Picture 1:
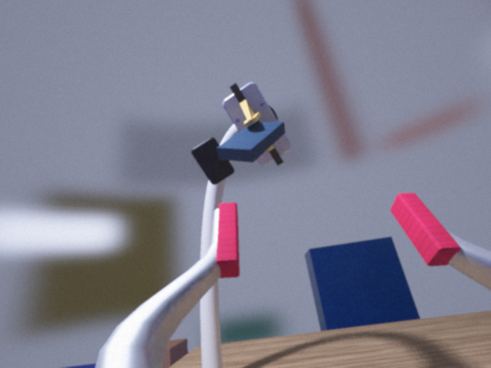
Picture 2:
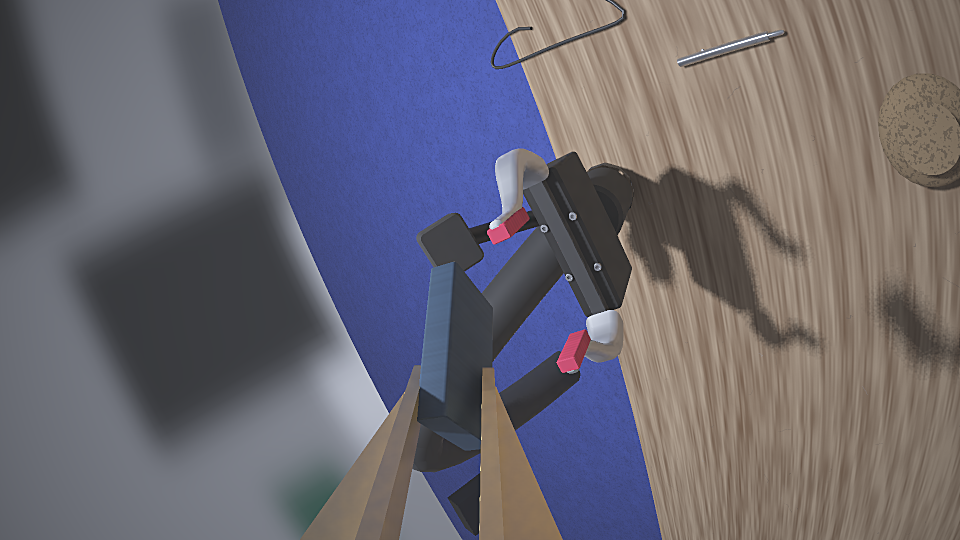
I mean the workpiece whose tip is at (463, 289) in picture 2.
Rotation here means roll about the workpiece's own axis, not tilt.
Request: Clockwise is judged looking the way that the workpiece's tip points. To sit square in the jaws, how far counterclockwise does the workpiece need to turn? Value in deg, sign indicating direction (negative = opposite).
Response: -26
